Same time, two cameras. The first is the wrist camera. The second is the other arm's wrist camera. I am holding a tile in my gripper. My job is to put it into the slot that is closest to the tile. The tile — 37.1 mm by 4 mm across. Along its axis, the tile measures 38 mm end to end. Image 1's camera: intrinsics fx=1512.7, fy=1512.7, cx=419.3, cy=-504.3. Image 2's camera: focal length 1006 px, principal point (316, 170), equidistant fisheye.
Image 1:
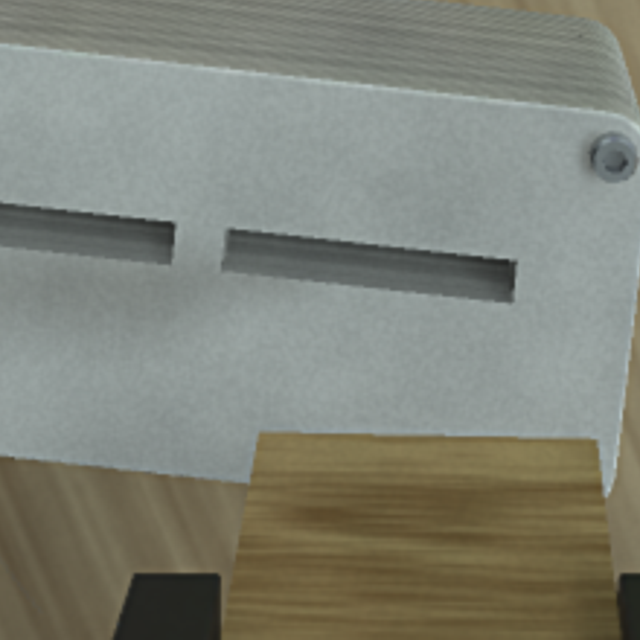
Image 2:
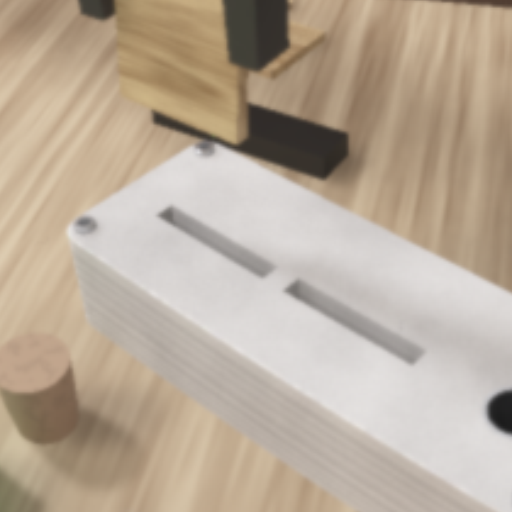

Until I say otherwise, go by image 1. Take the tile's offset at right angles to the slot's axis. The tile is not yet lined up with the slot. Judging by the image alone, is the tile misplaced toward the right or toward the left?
Toward the right
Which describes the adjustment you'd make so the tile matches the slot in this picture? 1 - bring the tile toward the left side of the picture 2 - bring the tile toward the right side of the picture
1
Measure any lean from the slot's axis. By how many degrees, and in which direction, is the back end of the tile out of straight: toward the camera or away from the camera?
4.0°, away from the camera
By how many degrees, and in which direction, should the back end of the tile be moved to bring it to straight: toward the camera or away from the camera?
4.0°, toward the camera
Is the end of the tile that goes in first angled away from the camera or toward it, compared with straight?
toward
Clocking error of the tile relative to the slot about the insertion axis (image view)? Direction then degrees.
CCW 6.4 deg
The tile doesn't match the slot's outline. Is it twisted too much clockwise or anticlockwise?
anticlockwise
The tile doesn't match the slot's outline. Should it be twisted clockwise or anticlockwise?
clockwise
